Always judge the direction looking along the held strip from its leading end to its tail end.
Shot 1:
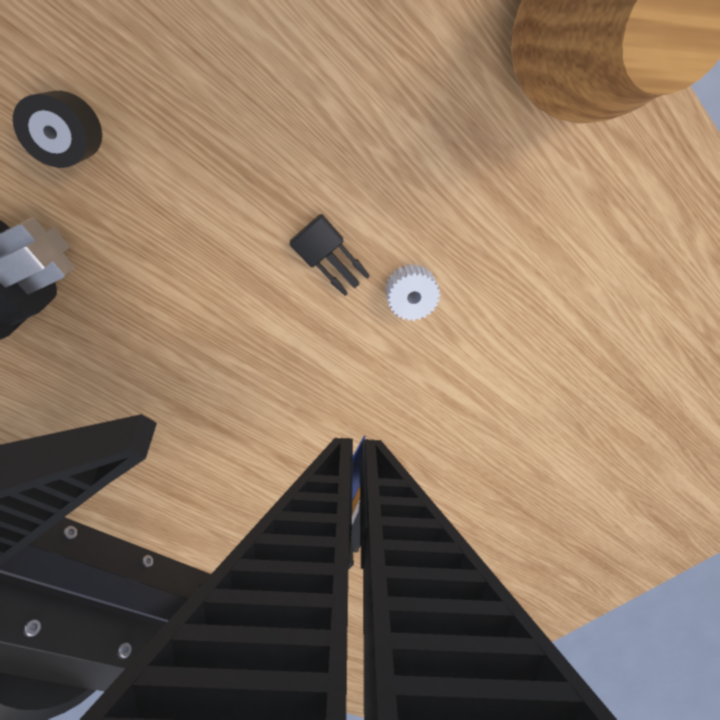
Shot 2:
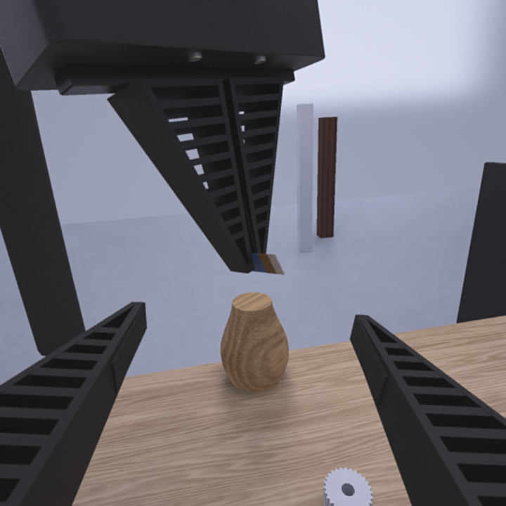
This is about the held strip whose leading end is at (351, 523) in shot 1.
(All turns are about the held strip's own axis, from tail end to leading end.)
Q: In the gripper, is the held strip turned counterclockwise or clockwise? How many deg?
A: counterclockwise, 17°

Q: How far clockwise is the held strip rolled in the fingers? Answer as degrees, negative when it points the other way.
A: -17
